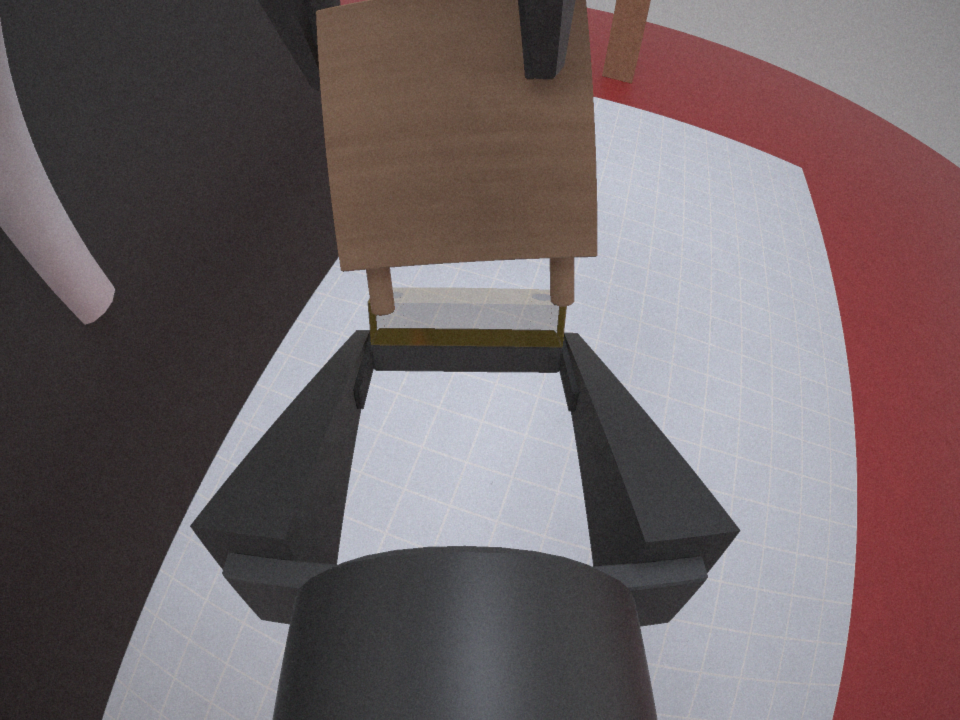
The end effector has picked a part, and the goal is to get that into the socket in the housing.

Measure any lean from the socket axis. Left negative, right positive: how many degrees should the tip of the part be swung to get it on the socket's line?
-5°
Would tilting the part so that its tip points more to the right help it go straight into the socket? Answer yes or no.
no
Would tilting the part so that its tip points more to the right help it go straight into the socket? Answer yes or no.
no
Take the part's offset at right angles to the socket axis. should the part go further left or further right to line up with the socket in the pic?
further left
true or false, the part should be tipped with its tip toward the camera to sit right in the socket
false
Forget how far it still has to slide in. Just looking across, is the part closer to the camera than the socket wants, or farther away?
closer
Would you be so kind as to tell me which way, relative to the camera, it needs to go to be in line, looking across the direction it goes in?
Away from the camera
